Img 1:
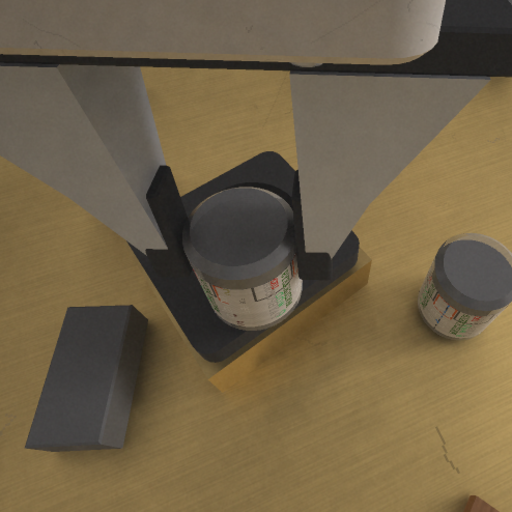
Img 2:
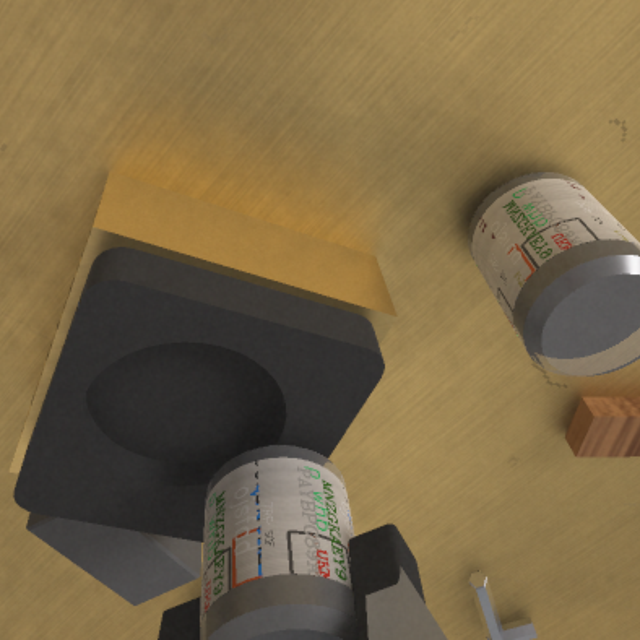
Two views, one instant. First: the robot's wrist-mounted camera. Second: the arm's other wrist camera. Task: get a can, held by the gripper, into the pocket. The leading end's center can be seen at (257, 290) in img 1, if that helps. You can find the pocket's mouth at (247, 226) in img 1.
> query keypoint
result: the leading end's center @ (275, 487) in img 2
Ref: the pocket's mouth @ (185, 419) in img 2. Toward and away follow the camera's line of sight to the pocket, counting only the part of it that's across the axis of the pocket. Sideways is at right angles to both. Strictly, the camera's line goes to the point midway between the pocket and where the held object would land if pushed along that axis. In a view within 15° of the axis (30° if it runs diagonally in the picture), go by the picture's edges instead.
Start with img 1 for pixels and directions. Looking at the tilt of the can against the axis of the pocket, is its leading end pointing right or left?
Left
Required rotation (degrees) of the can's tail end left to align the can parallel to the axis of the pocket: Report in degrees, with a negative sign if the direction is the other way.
2.0
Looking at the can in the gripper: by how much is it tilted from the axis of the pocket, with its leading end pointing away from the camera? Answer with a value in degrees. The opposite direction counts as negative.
-3.1
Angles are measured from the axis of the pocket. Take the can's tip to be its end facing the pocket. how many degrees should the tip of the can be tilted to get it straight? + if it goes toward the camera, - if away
-3.1°
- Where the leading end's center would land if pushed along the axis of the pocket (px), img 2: (275, 478)
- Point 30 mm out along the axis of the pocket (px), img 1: (227, 160)
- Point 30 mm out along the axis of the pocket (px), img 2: (174, 607)
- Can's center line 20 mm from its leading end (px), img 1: (246, 251)
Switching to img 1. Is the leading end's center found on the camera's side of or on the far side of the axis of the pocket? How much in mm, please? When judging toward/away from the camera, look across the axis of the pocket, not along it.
21.9 mm to the camera's side
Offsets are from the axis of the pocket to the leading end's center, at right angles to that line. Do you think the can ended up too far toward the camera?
Yes
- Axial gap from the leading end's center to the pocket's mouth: 1.8 mm
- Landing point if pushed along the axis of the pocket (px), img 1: (258, 293)
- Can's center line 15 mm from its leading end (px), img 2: (281, 566)
